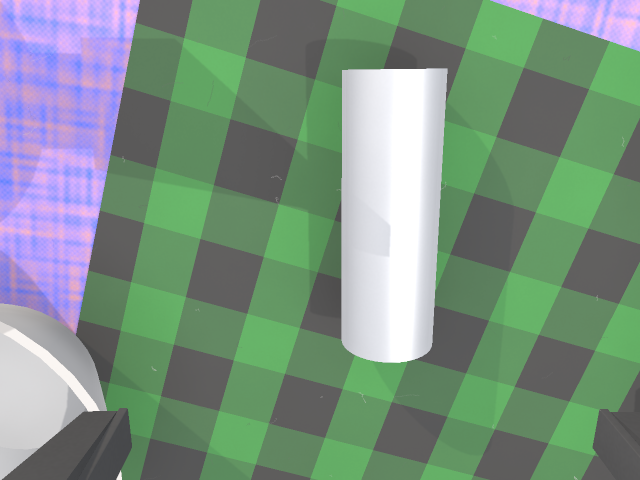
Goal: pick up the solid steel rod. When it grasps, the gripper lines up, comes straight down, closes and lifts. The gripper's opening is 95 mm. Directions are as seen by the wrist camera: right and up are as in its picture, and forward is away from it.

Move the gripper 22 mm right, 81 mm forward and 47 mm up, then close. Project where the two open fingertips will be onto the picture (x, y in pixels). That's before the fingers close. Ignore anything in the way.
(271, 215) and (540, 216)

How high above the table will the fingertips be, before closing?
17 mm

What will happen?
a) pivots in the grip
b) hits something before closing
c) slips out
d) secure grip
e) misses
d
